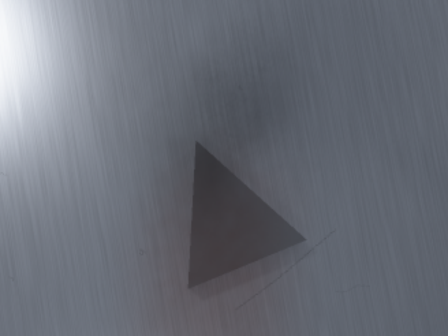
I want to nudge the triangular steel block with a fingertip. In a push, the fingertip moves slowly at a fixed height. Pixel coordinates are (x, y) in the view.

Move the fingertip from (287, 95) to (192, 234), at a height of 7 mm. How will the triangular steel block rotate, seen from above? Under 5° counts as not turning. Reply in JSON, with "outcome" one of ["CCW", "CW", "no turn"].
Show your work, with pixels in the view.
In the view, it goes mostly down.
The center of mass is at (229, 223).
The push's line passes left of the center of mass.
Pushing down, left of the center of mass, turns it counterclockwise.
Answer: {"outcome": "CCW"}
